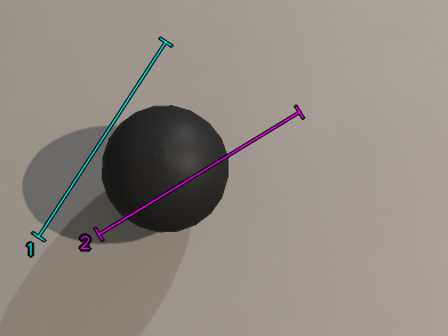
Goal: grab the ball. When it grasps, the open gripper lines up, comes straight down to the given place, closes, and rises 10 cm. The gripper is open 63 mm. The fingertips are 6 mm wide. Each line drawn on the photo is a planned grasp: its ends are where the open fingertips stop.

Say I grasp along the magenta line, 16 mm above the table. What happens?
It's held firmly, and lifts cleanly.
